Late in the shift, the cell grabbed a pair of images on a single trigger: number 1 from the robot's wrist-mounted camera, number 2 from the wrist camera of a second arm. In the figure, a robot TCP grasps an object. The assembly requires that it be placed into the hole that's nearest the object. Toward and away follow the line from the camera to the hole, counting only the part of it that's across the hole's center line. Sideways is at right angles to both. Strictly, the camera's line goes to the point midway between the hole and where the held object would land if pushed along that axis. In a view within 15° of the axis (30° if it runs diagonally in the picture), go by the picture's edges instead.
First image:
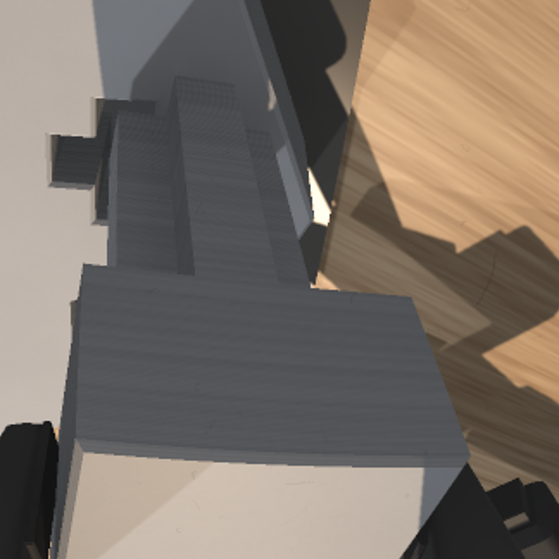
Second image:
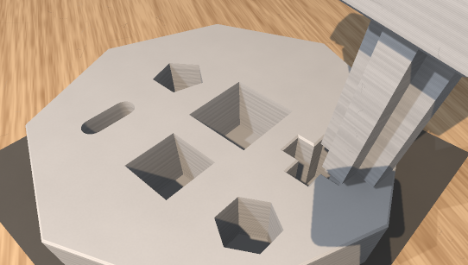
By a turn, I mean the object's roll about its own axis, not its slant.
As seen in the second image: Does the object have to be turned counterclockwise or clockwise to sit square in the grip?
counterclockwise

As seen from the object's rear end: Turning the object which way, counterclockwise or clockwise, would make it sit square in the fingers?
counterclockwise

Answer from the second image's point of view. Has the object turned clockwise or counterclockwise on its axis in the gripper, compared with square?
clockwise
